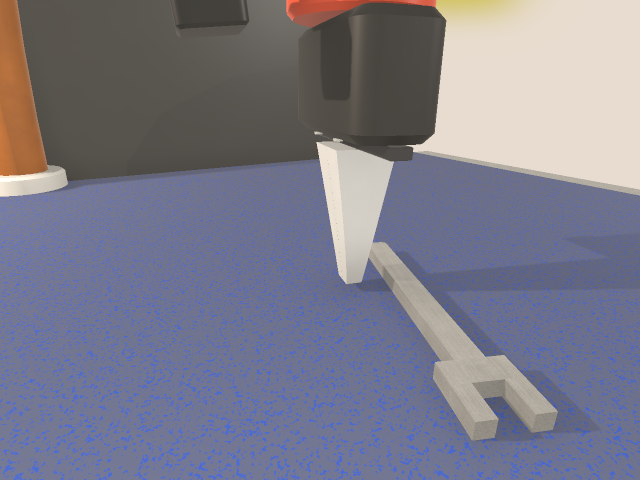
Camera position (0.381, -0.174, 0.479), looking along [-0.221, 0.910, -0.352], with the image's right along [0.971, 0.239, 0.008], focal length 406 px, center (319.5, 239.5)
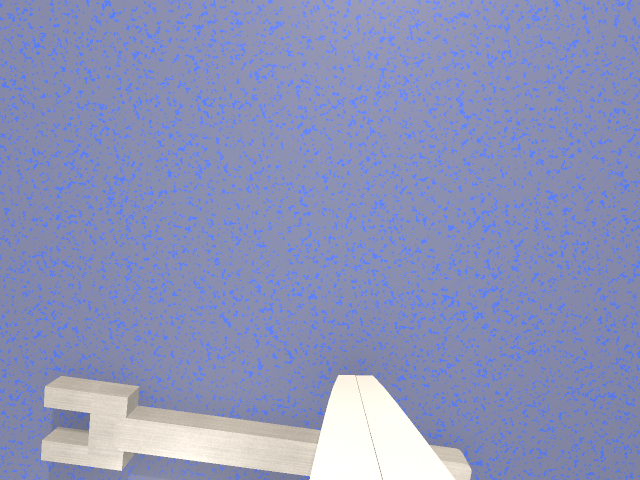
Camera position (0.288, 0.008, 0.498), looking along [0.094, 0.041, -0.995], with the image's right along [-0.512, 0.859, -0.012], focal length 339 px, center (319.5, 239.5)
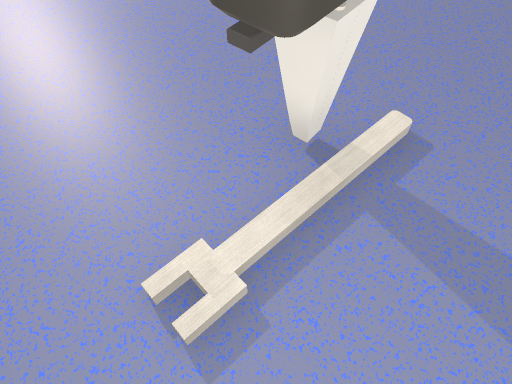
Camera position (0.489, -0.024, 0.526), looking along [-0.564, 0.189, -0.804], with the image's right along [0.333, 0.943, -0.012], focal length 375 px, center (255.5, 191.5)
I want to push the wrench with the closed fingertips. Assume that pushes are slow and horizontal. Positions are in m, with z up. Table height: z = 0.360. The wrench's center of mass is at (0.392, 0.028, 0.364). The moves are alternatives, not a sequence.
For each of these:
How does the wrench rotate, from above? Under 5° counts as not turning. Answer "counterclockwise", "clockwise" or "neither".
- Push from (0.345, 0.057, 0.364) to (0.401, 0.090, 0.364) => clockwise
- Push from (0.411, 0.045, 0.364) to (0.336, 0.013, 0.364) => counterclockwise
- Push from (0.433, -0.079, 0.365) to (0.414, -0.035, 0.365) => neither
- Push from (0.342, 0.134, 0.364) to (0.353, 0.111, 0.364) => neither
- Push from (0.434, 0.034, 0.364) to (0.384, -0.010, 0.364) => clockwise
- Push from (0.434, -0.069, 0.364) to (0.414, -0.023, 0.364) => neither
